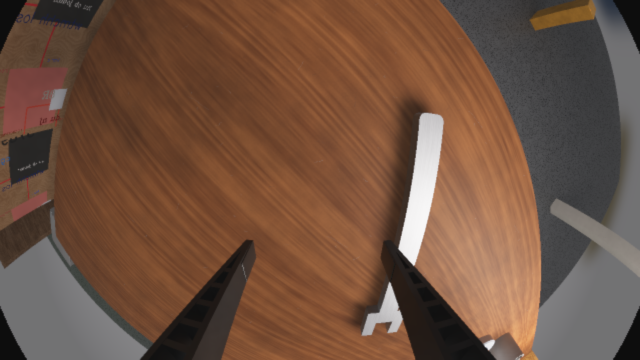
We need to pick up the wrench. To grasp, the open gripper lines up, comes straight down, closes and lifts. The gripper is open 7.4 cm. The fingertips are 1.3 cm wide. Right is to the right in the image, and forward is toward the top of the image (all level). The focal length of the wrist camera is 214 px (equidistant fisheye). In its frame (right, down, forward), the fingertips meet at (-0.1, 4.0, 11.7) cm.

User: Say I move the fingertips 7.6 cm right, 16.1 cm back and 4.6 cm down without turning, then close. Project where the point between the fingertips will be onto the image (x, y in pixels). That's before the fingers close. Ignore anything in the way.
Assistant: (381, 328)

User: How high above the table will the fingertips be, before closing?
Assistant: 0.6 cm

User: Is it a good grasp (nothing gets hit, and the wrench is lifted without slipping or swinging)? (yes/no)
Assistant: no

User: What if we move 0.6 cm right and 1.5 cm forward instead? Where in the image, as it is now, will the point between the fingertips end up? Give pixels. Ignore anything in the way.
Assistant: (329, 228)

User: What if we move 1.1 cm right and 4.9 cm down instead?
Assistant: (332, 213)

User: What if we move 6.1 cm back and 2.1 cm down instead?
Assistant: (318, 295)

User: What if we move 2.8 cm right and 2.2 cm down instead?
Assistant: (361, 231)
